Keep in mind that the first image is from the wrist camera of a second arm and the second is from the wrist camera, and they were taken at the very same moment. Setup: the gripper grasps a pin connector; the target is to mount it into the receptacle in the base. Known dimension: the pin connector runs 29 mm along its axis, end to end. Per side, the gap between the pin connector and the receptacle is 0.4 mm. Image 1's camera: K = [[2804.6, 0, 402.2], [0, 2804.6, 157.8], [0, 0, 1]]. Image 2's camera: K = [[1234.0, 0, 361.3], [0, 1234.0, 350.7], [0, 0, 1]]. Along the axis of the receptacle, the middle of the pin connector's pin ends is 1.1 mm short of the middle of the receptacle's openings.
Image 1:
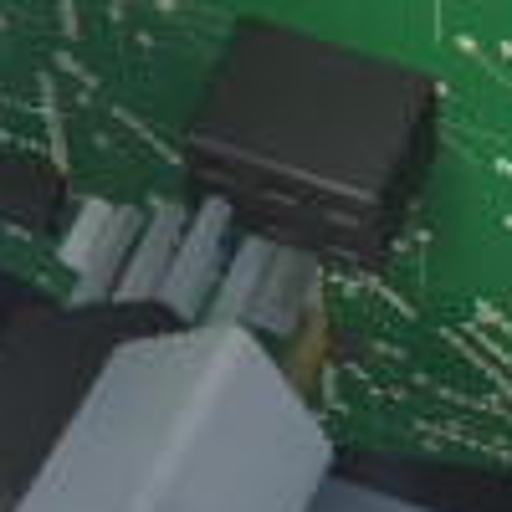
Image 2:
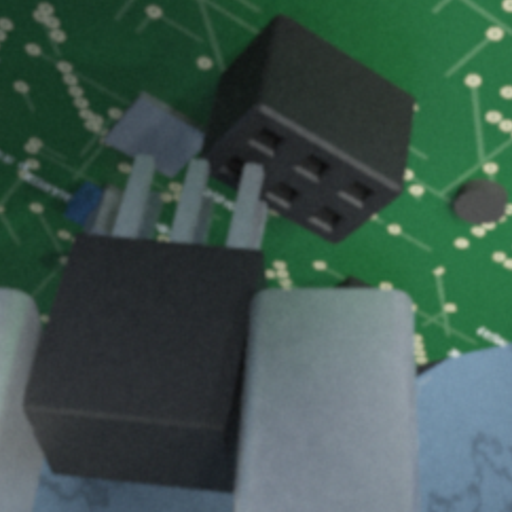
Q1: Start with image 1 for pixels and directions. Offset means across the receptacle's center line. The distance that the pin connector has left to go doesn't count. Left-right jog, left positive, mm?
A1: -5.2 mm
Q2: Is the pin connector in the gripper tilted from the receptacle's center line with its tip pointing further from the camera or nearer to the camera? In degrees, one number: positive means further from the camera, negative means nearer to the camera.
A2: 0
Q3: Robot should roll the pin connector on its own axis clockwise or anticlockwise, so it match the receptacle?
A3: clockwise
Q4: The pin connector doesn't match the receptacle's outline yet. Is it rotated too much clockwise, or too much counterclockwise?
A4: It's rotated too much counterclockwise.
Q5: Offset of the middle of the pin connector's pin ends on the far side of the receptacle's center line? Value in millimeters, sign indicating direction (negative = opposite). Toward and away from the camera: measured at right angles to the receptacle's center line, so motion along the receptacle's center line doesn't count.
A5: 7.3
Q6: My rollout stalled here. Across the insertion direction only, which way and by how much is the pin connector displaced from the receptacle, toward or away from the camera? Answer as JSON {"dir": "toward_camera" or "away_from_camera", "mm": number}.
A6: {"dir": "away_from_camera", "mm": 7.3}
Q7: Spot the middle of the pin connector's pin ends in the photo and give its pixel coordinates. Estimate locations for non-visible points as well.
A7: (194,227)
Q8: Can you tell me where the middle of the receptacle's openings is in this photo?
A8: (279,207)
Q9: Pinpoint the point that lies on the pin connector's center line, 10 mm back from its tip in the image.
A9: (142,330)
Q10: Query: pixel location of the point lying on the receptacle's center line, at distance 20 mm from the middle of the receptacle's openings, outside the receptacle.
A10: (172,422)
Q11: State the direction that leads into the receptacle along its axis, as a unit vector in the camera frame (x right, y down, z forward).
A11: [0.37, -0.78, 0.50]
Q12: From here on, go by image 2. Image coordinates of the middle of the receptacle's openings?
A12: (299,181)
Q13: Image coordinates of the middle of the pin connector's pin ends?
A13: (203,183)
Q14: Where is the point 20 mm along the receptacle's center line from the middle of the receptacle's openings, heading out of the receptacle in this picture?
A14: (263,358)
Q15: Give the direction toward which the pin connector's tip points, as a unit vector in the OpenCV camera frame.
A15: [0.12, -0.82, 0.55]
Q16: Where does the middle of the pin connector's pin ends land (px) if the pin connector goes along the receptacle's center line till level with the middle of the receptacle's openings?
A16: (205,175)
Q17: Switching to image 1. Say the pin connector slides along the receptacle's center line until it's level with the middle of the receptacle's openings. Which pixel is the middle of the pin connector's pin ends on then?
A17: (200,216)
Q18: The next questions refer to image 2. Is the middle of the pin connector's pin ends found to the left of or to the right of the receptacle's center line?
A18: Left
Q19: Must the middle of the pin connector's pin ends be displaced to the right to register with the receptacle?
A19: Yes
